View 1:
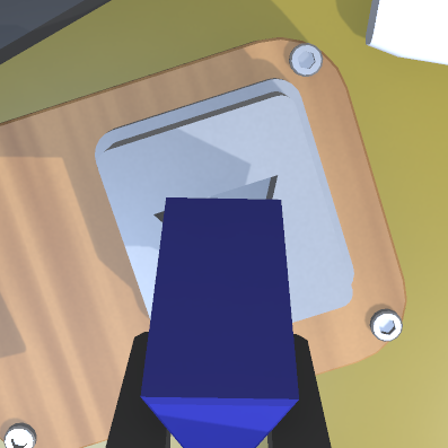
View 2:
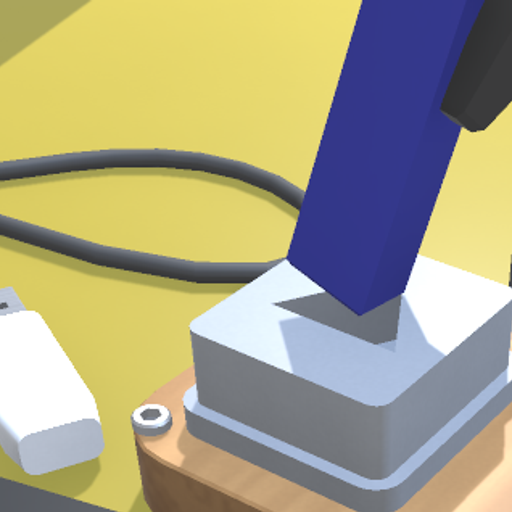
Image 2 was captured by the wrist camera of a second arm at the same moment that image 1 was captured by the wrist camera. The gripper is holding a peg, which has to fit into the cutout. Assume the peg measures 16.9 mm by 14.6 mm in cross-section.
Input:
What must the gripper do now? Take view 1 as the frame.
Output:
Tilt the peg's rear end 21.9 degrees up in the image, pivoting on its leading end. Twist it 18.7 degrees counterclockwise, as seen from its rear end. Shift the peg 1.6 mm down in the image. Then guide it straight in.
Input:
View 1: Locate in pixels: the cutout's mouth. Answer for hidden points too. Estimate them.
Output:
[227, 230]
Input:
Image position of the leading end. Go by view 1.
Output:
[223, 224]
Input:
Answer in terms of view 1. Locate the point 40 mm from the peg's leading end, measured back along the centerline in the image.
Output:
[219, 426]
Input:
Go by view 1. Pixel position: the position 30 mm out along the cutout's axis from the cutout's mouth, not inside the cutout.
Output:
[229, 283]
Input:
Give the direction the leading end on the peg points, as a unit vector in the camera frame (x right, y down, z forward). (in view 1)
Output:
[0.00, -0.51, 0.86]
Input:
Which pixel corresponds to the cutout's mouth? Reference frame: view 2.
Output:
[356, 308]
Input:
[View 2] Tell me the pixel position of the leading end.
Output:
[349, 292]
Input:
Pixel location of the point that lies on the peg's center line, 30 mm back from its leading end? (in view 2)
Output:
[425, 60]
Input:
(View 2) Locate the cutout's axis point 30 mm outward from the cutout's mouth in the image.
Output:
[356, 85]
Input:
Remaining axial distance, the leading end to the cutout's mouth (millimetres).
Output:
3.4 mm
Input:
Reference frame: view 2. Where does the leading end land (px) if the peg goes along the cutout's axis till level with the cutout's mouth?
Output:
[349, 314]
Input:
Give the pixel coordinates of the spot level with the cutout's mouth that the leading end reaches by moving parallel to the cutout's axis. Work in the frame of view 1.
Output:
[223, 219]
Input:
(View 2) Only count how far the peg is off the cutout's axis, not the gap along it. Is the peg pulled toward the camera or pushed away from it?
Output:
pulled
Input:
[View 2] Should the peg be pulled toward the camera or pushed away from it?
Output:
pushed
